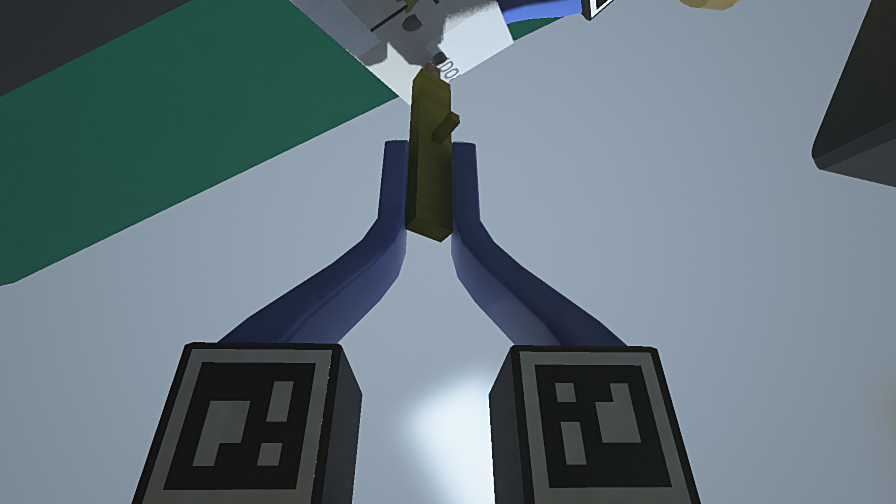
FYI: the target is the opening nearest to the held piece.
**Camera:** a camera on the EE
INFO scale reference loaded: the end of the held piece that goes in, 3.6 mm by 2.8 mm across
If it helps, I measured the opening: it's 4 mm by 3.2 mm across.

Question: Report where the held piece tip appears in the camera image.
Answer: (431, 69)
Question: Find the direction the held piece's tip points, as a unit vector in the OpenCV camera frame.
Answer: [-0.01, -0.84, 0.55]
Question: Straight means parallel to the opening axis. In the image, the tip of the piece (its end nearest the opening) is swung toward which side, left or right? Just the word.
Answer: right
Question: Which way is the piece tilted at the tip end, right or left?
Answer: Right
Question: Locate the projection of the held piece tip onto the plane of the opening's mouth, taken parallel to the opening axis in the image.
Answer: (430, 65)
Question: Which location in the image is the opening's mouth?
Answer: (440, 58)
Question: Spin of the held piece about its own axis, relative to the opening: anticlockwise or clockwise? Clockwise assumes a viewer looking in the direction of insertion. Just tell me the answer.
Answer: anticlockwise
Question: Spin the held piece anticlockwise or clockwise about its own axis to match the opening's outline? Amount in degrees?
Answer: 29 deg clockwise
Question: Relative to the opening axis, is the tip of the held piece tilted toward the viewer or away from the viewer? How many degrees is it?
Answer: 25 deg away
